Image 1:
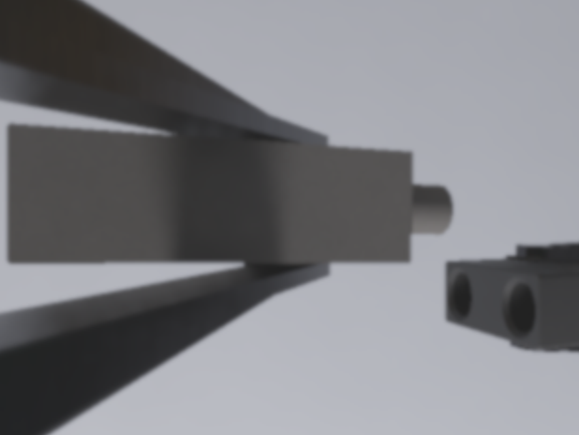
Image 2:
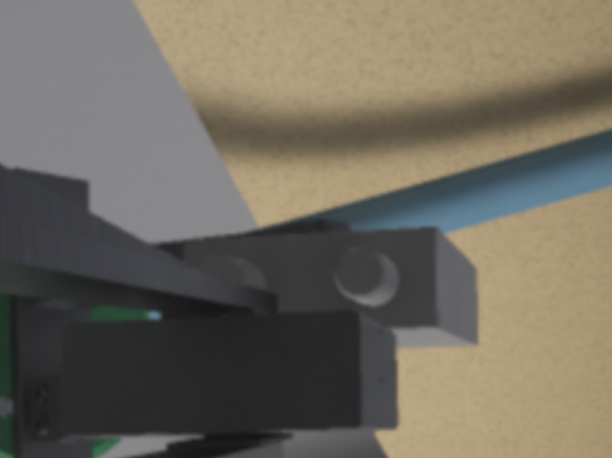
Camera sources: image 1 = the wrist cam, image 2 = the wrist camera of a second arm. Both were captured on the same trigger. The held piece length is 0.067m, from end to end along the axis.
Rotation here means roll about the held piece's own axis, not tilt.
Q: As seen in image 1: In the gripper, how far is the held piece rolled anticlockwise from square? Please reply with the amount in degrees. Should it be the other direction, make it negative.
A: +1
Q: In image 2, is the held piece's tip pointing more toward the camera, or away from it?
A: Toward
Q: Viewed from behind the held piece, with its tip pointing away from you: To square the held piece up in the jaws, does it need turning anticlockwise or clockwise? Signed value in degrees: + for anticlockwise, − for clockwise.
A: -1
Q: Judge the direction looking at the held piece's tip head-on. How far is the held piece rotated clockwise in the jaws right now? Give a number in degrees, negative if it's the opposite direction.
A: +1
